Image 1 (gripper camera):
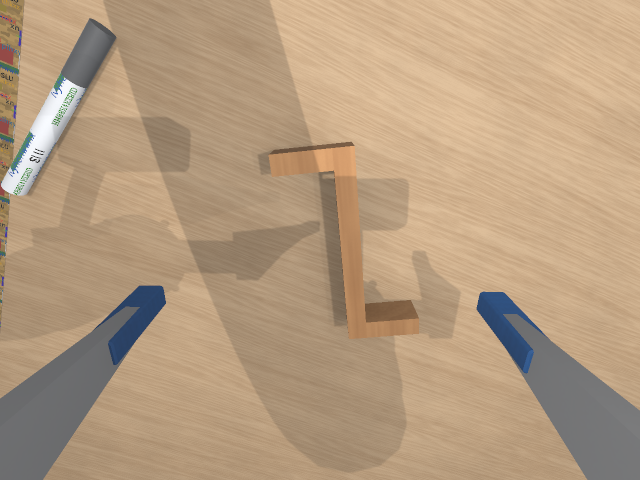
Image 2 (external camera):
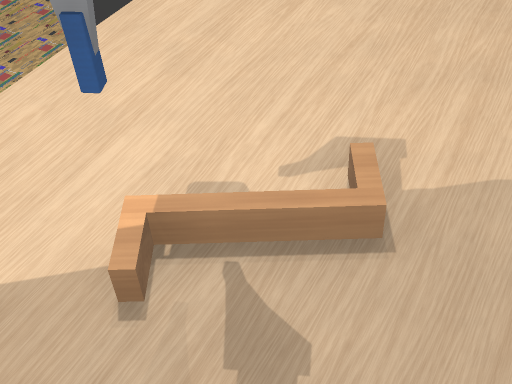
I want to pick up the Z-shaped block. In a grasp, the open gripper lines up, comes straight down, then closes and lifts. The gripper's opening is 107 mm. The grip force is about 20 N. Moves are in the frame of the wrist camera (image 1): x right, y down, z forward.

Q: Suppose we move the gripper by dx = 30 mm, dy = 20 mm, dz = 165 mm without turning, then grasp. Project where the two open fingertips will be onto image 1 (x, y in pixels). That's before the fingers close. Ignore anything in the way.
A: (291, 286) and (420, 289)

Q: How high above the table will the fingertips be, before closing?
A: 13 mm

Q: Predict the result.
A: It's held firmly, and lifts cleanly.
